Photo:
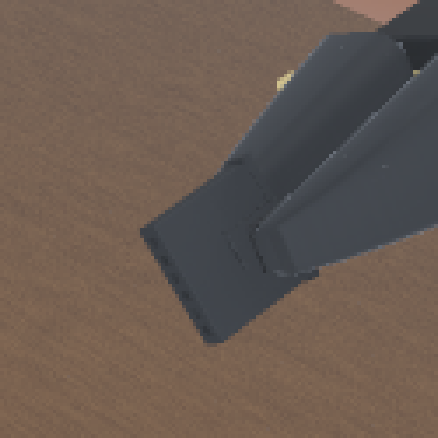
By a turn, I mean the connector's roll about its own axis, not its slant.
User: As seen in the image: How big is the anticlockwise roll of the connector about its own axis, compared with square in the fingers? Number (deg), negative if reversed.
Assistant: 14
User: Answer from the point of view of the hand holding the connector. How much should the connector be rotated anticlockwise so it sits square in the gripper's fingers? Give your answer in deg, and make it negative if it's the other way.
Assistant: 14
